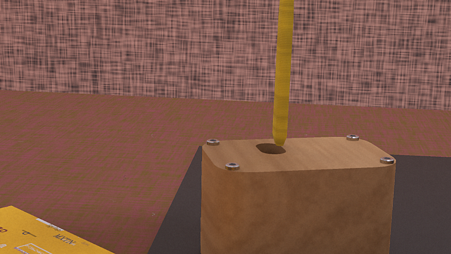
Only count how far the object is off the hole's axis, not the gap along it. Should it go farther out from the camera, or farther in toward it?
Farther in toward the camera, 2.4 mm.

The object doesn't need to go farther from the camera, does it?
No, it doesn't.

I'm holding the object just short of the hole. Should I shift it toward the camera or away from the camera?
I should shift it toward the camera.

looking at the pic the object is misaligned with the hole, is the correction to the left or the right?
to the left
